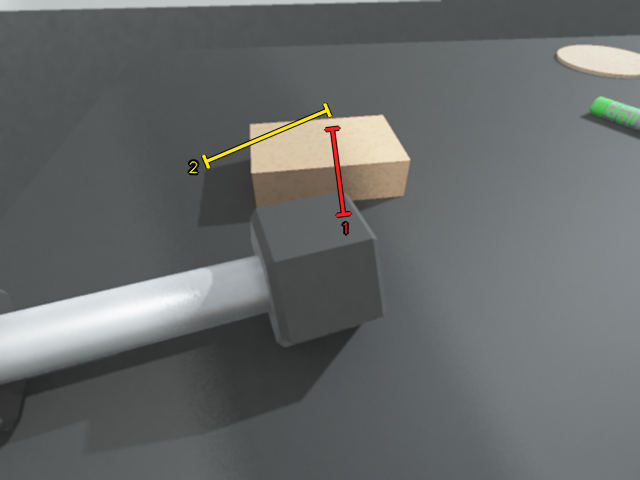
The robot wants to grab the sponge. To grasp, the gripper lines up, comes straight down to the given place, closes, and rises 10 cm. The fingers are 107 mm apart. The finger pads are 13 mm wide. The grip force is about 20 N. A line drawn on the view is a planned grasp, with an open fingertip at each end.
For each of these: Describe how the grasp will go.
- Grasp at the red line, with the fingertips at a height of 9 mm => It's held firmly, and lifts cleanly.
